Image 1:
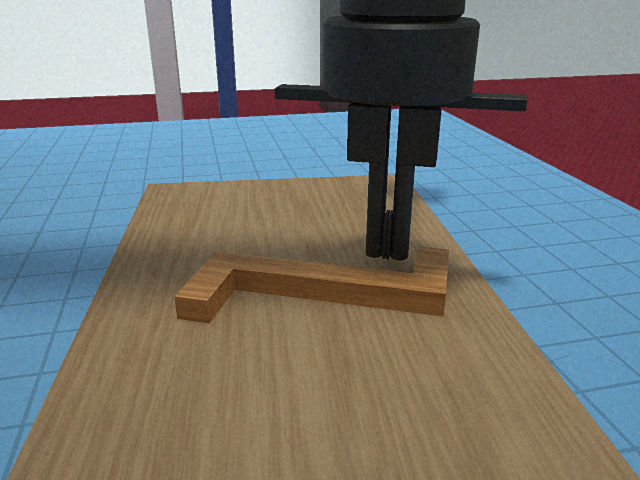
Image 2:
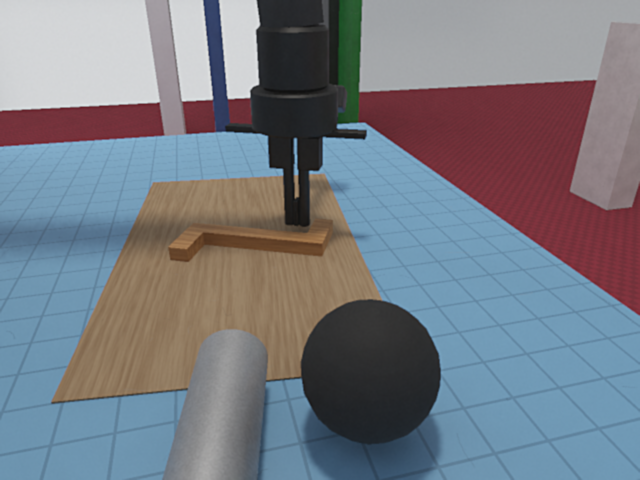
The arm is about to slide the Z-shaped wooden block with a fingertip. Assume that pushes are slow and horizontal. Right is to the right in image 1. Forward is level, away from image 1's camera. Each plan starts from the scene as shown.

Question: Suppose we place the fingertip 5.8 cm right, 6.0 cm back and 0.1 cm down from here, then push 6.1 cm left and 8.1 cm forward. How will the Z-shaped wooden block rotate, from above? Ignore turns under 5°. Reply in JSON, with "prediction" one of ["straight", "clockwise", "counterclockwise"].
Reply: {"prediction": "counterclockwise"}

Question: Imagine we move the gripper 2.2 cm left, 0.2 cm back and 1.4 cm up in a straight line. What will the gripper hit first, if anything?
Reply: Nothing

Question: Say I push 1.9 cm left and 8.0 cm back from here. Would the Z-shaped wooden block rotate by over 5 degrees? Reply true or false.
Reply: true

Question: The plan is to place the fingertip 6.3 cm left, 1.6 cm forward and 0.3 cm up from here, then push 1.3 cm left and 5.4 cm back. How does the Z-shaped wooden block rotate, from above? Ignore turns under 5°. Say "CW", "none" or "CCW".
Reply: CCW

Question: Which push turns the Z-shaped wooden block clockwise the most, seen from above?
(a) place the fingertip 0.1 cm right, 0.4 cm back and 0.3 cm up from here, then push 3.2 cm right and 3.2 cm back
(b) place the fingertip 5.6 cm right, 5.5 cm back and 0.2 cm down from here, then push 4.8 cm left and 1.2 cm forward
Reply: (a)

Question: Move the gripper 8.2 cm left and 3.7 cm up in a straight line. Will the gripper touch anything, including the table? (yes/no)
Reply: no

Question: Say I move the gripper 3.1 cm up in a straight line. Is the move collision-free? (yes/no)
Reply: yes
